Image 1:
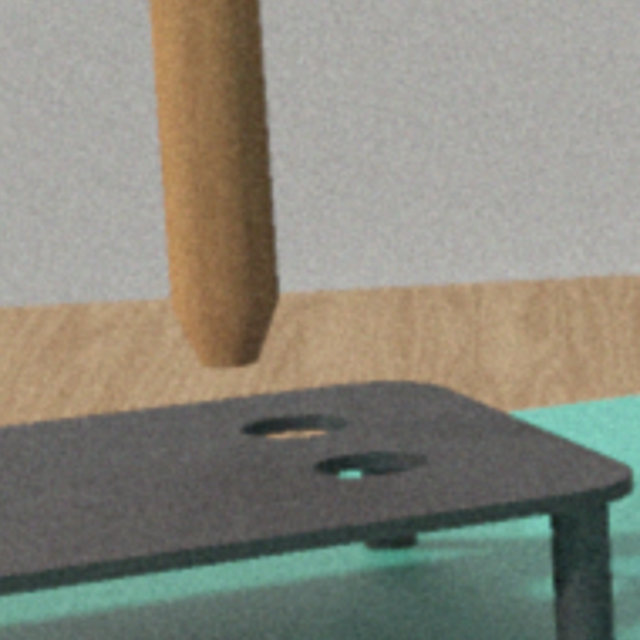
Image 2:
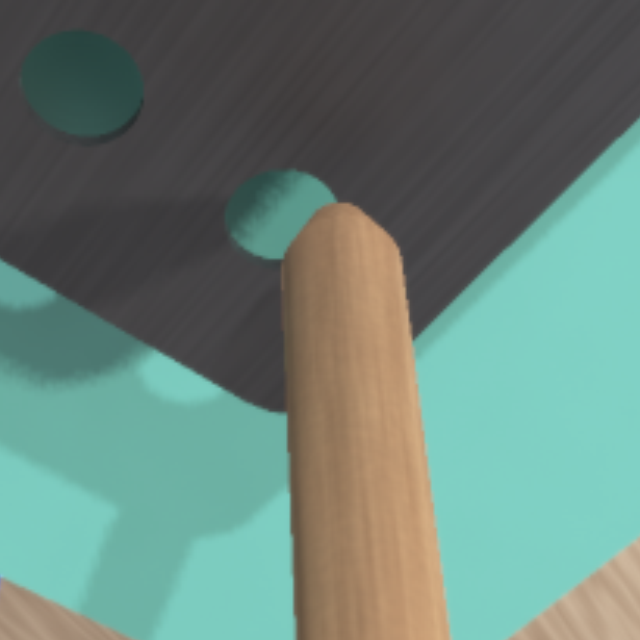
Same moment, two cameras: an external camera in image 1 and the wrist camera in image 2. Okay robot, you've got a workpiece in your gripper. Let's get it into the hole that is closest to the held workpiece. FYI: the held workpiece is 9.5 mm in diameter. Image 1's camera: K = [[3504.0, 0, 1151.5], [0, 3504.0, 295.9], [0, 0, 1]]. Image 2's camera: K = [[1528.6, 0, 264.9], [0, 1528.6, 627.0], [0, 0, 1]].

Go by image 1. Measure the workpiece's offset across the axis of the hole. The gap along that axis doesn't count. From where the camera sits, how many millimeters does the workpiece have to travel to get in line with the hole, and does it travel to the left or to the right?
5.4 mm, to the right
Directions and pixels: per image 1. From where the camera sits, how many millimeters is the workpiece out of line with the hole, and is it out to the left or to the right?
5.4 mm, to the left
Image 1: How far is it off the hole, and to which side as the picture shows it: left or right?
5.4 mm to the left
